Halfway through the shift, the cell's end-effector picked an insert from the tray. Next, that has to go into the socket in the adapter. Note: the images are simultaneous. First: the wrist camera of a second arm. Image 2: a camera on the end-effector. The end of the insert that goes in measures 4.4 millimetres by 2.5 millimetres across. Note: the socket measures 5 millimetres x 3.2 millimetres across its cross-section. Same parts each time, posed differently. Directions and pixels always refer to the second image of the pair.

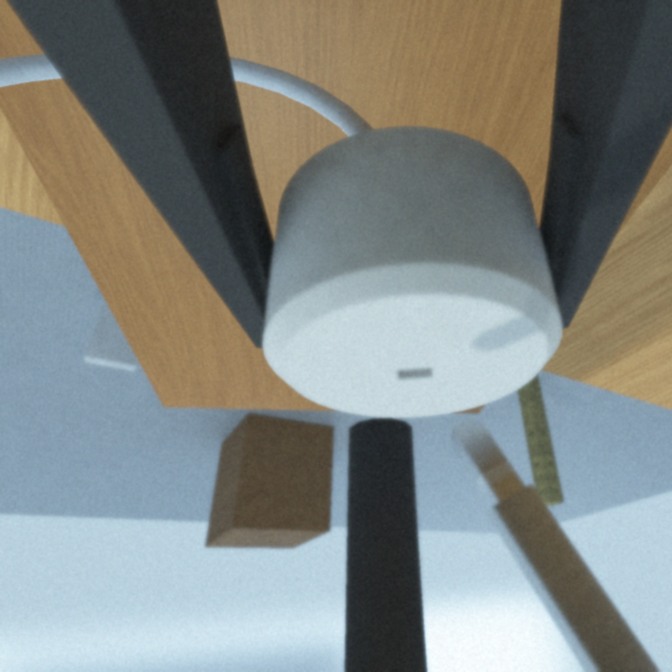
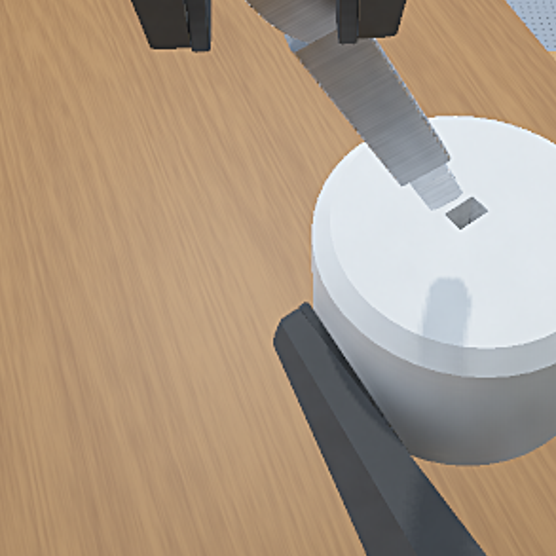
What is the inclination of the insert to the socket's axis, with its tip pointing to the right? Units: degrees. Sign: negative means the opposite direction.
16
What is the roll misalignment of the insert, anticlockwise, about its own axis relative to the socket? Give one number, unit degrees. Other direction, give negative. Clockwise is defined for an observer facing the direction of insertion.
-18
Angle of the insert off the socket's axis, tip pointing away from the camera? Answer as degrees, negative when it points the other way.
21
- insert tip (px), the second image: (445, 197)
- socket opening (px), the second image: (466, 212)

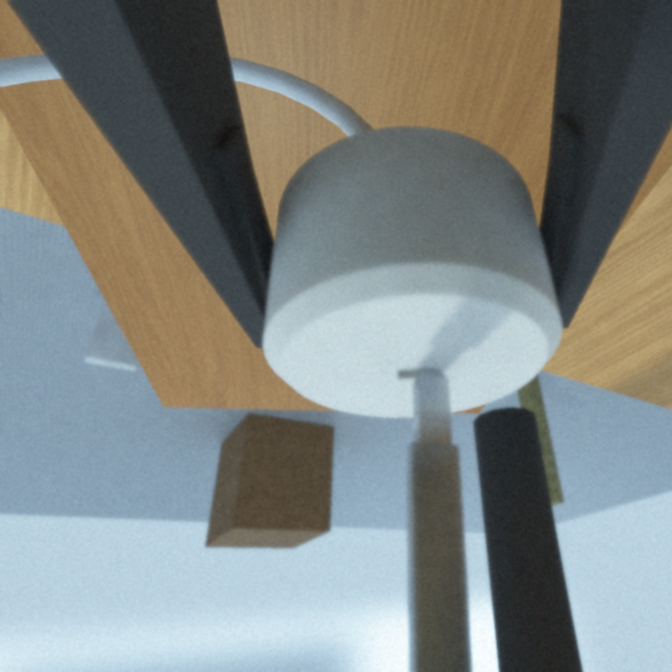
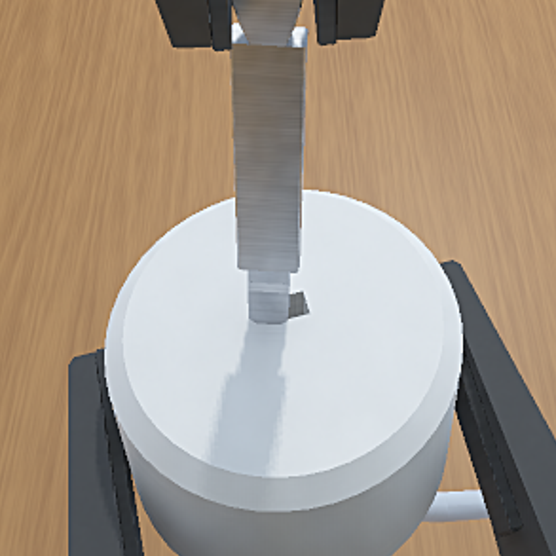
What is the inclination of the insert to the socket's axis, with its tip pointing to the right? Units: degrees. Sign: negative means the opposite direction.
-2
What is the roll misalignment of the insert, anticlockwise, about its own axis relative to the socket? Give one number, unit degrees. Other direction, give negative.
-19
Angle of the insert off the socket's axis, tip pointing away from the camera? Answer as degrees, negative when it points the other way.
0
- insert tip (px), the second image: (269, 317)
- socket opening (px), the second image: (285, 307)

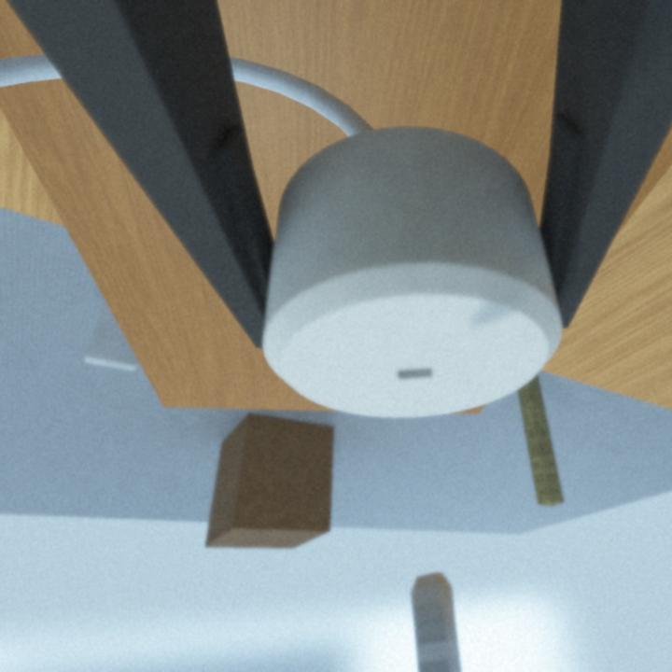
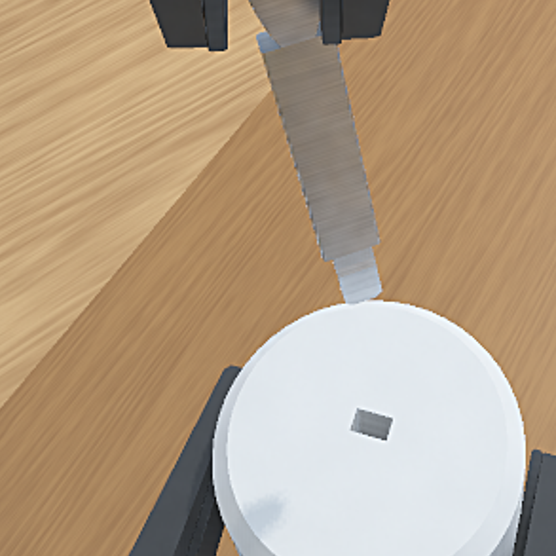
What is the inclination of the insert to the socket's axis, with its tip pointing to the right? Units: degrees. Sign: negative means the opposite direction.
3
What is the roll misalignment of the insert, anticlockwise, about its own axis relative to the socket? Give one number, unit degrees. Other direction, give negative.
34
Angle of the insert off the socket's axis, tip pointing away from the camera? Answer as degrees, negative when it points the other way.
1
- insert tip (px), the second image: (362, 295)
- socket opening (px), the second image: (371, 424)

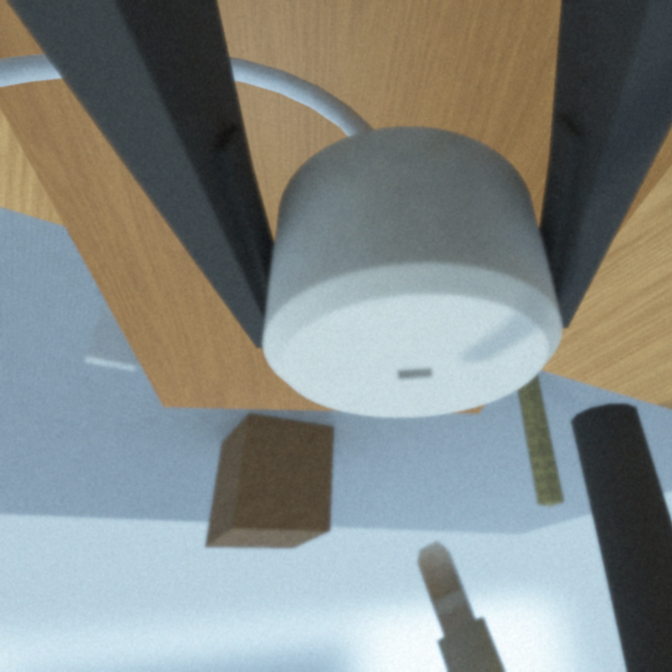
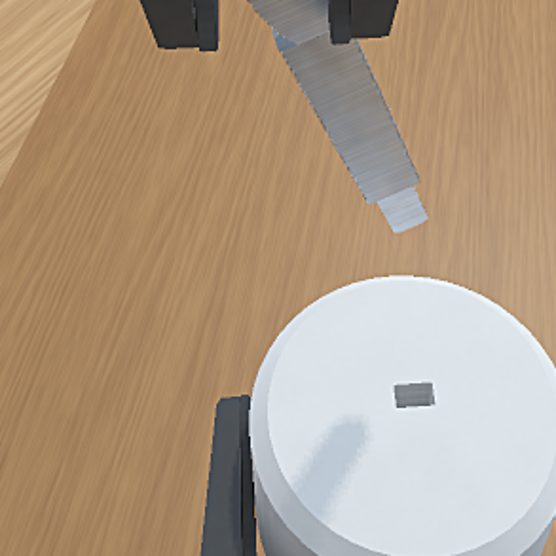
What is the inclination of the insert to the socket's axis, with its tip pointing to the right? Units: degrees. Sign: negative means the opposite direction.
13
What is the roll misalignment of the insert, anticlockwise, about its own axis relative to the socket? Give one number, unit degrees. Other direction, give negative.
12
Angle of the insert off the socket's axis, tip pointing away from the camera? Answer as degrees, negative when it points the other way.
17
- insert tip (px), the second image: (410, 221)
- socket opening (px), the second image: (414, 395)

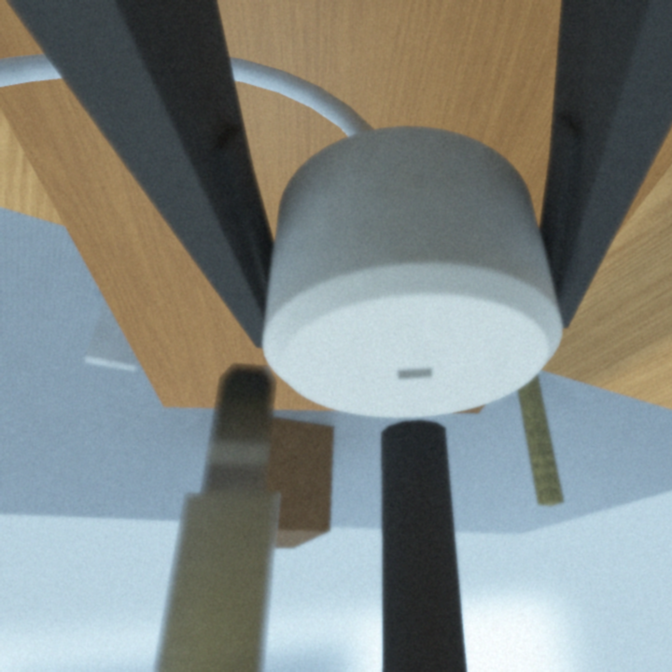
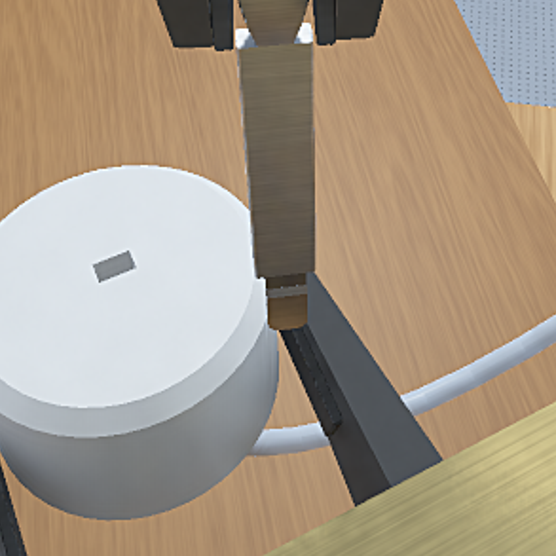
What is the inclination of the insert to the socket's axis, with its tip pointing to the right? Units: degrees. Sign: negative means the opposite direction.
0
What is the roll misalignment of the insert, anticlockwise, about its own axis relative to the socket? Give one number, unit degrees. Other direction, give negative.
-19
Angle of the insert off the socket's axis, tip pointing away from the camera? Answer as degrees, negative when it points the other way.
0
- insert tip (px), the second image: (287, 323)
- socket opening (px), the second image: (114, 266)
